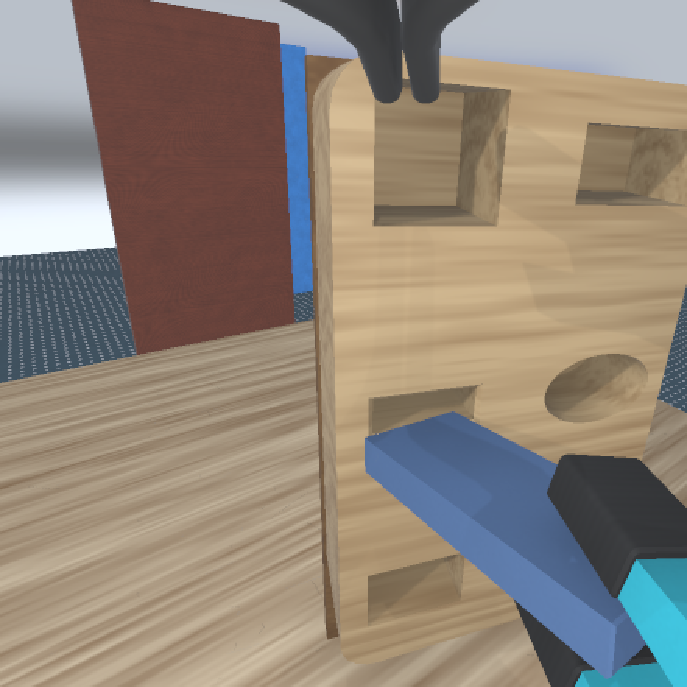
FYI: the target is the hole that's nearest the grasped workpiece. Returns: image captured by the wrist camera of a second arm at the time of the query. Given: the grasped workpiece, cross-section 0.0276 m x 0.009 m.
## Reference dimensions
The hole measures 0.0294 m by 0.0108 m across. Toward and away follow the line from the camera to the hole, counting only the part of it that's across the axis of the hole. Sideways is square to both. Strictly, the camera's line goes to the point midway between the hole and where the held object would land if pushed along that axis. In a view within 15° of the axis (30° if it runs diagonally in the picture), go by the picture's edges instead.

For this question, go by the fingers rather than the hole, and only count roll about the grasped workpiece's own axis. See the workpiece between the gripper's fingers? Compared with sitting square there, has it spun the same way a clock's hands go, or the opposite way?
It has spun the opposite way to a clock's hands, by 7.4°.
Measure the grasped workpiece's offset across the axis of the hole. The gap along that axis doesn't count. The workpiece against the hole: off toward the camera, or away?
away
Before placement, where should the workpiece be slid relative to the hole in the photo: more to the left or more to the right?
It should be slid more to the right.
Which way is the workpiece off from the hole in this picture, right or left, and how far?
Left, 7.0 mm
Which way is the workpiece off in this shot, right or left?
It's off to the left.
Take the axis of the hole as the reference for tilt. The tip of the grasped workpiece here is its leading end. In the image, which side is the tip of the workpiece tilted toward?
Left
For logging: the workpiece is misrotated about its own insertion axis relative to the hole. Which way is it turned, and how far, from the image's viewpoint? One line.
clockwise 1.9 degrees
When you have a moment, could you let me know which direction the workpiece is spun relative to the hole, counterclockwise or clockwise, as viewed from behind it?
Clockwise
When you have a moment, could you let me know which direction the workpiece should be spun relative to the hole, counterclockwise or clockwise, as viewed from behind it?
Counterclockwise
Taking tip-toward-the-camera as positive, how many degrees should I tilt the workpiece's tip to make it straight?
2.0 degrees
